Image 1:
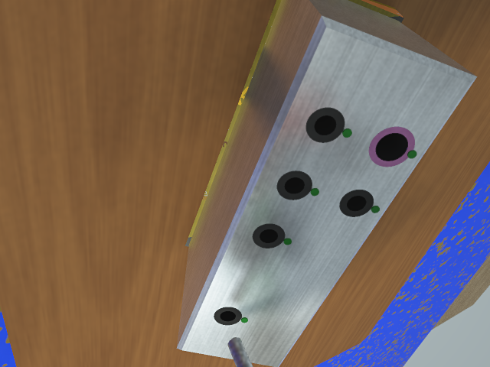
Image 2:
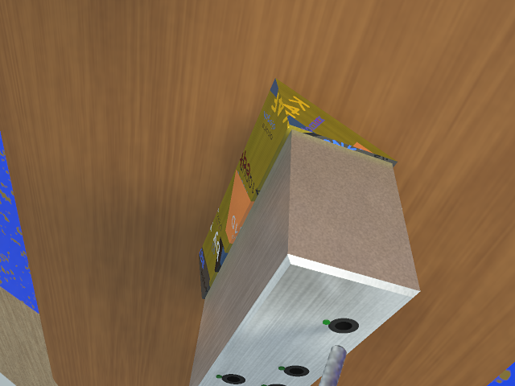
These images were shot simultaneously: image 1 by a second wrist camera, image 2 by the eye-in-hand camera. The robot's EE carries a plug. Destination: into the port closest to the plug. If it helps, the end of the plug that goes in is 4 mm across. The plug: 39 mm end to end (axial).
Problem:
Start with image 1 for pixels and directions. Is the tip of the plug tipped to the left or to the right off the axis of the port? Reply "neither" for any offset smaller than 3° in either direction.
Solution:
left
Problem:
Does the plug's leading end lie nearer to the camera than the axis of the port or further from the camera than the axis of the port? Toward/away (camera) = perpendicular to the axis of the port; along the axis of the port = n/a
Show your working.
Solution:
Image 1: tip at [233, 340], port at [227, 316]
Image 2: tip at [339, 348], port at [343, 325]
Let g be the gap along the axis, d the offset away from image 1's camera, and s the offset to the right in image 1
s ≈ 1.6 mm
In image 1 it looks 6.5 mm out along the axis: 0.79 g + 0.62 d - 0.01 s = 6.5
In image 2 it looks 5.5 mm out along the axis: 0.88 g - 0.47 d - 0.09 s = 5.5
Solving: g = 7.2 mm, d = 1.4 mm
Final answer: further
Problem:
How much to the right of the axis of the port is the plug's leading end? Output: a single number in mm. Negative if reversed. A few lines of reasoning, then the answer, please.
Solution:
Tip at [233, 340], port at [227, 316]
Gap along the axis ≈ 7.2 mm
Pushed straight in, it lands at [233, 319]
Its miss has a component of 5.6 px to the right
Scale that way ≈ 3.45 px/mm
Offset = 5.6 / 3.45 = 1.6 mm
Final answer: 1.6
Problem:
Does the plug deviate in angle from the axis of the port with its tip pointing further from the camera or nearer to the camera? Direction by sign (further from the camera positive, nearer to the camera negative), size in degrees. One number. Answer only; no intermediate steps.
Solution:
-1
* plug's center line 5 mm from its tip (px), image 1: [240, 356]
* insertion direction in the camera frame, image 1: [-0.04, -0.56, 0.83]
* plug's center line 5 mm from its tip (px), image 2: [334, 366]
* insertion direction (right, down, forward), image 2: [0.07, -0.70, 0.71]
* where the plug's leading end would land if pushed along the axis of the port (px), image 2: [338, 322]
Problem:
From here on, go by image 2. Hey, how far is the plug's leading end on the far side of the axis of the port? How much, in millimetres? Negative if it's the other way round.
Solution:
-1.6
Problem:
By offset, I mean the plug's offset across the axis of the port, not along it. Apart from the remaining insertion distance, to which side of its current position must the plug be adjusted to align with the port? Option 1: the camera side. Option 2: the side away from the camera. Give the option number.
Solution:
2
